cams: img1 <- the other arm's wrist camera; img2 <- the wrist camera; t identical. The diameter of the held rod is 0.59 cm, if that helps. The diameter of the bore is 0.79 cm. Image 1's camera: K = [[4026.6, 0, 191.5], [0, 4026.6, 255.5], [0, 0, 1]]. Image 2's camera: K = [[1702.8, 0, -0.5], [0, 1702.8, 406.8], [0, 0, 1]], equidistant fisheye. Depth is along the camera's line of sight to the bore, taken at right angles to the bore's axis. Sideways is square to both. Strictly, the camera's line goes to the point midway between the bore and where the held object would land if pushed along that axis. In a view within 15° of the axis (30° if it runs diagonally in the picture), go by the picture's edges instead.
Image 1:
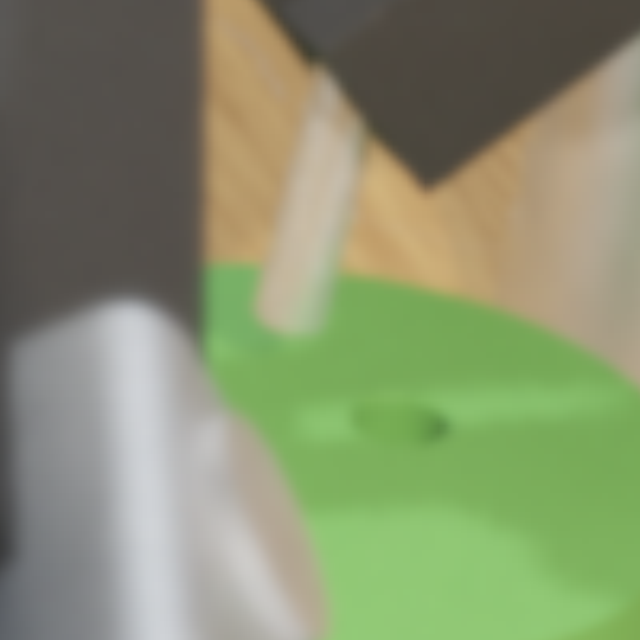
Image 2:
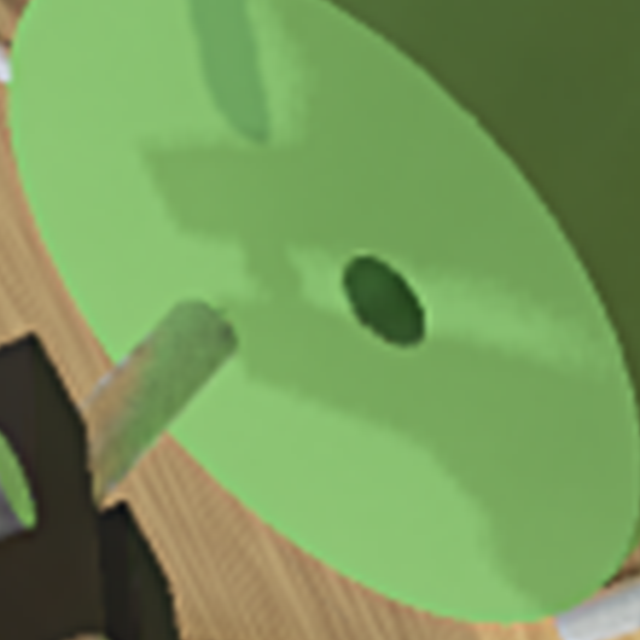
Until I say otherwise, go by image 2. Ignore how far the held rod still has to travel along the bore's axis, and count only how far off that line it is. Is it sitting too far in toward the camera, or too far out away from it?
Too far out away from it

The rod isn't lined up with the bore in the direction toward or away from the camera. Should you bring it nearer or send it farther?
Nearer

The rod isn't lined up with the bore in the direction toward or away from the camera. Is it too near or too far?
Too far

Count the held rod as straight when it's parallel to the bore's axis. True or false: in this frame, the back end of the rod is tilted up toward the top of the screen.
False

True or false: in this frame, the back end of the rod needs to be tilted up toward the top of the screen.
True

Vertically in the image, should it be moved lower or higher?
Lower

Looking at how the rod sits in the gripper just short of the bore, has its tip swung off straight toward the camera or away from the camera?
Its tip has swung 9° away from the camera.

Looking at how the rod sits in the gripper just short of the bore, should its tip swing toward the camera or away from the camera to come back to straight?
Its tip should swing 9° toward the camera.
